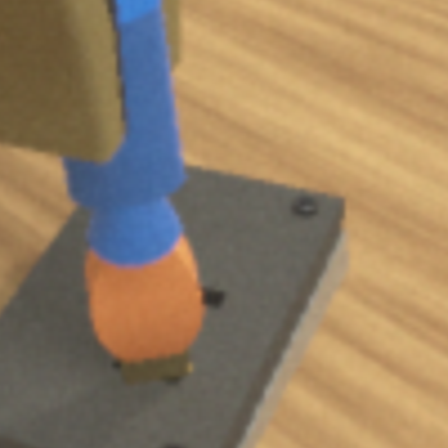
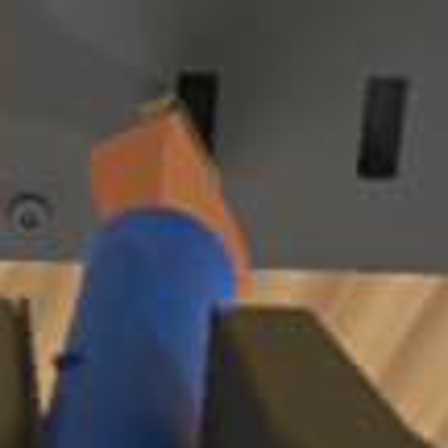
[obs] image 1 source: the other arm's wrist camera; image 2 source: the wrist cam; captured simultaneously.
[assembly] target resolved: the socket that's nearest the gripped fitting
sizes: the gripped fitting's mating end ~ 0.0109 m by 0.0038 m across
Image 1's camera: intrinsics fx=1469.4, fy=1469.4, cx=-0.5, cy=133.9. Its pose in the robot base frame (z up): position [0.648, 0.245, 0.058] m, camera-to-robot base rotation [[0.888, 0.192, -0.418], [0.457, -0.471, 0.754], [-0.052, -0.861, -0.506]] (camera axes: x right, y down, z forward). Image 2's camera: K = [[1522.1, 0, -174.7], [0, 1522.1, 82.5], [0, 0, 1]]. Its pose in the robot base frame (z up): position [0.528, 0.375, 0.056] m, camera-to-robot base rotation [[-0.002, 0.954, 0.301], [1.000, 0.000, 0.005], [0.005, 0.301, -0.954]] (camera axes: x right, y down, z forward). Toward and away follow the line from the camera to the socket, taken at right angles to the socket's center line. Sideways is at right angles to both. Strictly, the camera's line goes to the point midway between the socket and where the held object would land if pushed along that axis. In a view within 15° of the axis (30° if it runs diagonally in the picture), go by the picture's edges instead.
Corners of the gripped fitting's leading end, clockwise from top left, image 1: (122, 366), (187, 356), (191, 374), (125, 386)
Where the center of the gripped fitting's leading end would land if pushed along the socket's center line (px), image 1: (156, 375)
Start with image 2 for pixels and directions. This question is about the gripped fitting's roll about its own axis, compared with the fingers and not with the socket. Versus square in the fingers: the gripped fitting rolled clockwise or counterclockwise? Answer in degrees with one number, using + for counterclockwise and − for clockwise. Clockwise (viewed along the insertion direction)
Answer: 30.3
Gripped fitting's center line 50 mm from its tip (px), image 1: (121, 152)
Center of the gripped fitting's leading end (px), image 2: (182, 142)
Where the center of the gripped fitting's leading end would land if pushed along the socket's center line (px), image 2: (181, 139)
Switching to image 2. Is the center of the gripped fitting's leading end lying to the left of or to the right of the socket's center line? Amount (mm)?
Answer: Left, 1.9 mm
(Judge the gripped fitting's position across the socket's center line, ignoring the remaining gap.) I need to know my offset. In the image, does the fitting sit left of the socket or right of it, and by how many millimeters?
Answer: Left of it, 1.9 mm
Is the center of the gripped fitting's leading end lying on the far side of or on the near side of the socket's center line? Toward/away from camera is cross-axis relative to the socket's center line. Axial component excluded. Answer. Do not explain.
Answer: Far side
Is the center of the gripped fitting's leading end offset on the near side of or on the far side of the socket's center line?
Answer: Far side
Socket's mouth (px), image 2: (194, 123)
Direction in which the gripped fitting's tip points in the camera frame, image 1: [0.17, 0.69, 0.70]
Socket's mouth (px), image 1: (148, 367)
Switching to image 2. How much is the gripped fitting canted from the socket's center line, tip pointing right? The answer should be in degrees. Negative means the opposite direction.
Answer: 10.5
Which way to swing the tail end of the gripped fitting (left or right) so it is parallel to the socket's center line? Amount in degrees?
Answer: Right, 10.5 degrees
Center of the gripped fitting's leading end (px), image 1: (156, 370)
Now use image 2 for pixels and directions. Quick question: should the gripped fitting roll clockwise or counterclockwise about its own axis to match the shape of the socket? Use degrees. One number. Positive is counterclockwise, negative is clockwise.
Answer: -30.2
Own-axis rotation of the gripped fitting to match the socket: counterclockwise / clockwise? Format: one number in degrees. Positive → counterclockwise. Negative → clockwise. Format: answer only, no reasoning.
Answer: -30.2
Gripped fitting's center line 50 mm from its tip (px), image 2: (141, 371)
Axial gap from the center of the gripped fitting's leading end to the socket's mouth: 0.9 mm
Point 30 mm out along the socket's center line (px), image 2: (248, 239)
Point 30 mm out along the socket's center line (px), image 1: (142, 217)
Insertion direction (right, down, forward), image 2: [0.08, -0.30, 0.95]
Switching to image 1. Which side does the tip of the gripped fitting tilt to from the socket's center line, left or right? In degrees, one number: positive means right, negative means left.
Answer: 4.1
